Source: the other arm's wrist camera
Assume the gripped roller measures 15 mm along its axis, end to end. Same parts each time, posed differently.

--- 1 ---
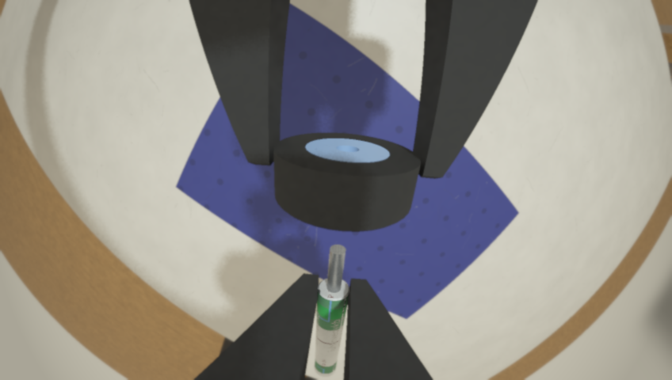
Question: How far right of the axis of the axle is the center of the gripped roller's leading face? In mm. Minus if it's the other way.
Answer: 0.0
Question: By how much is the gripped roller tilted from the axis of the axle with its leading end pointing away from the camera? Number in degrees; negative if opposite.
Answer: 0
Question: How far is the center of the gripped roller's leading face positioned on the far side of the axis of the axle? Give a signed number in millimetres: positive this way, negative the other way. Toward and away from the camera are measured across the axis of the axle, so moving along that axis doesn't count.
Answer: 0.0

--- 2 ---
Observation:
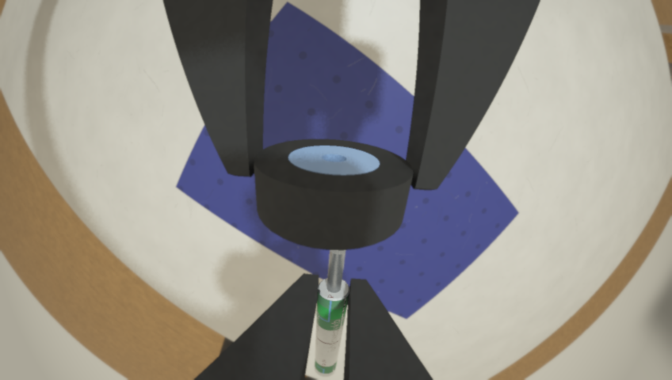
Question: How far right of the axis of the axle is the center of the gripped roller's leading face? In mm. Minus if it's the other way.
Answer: -3.5
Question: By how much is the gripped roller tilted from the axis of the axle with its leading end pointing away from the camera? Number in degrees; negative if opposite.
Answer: 0
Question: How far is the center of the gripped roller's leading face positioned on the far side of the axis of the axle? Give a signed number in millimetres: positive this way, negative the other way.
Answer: -6.2

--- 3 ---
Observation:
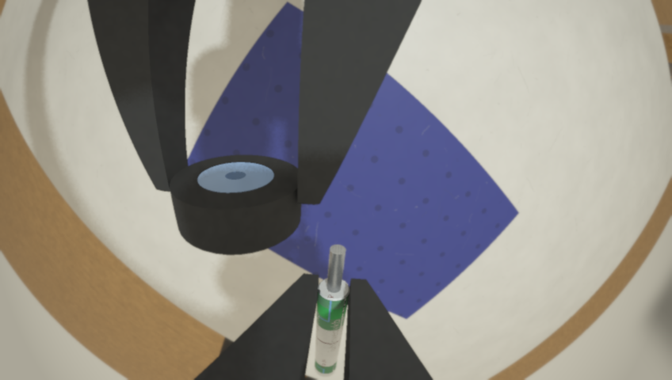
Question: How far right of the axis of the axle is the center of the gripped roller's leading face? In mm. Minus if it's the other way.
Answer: -34.0

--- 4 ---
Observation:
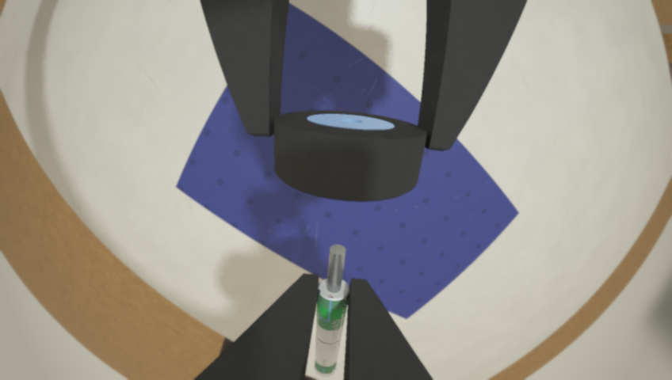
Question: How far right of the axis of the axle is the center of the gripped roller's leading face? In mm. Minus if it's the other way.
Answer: 0.2
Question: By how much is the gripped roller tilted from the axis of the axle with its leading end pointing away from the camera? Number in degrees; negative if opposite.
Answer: 0
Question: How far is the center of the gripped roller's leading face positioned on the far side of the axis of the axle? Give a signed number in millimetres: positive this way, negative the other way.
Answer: -0.3

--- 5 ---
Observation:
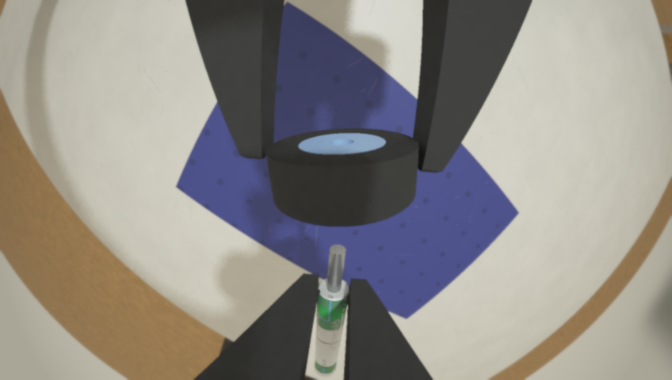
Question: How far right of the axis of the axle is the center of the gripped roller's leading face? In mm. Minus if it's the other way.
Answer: 0.1
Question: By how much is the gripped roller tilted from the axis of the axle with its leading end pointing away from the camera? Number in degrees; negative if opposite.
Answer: 0
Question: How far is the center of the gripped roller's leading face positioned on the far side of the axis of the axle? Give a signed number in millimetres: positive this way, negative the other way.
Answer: -2.0
